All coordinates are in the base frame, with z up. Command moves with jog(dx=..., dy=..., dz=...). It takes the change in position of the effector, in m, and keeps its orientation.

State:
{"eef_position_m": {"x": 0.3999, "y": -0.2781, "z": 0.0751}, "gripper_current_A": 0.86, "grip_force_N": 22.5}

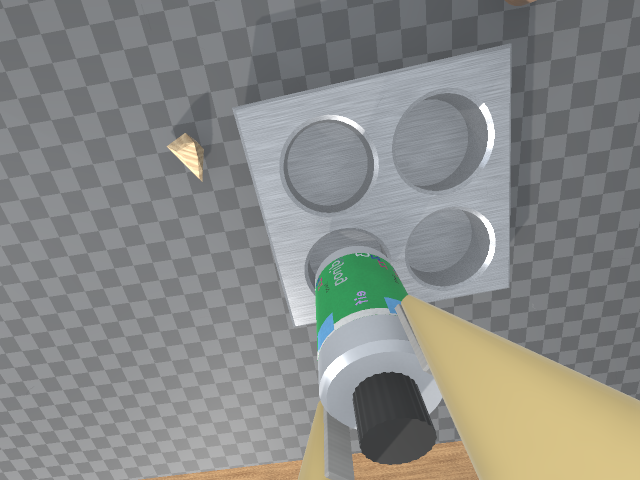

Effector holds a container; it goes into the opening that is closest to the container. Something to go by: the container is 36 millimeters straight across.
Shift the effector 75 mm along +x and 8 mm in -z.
jog(dx=0.0750, dy=0.0000, dz=-0.0080)
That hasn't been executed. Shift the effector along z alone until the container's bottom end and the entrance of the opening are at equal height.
jog(dx=0.0000, dy=0.0000, dz=-0.0092)
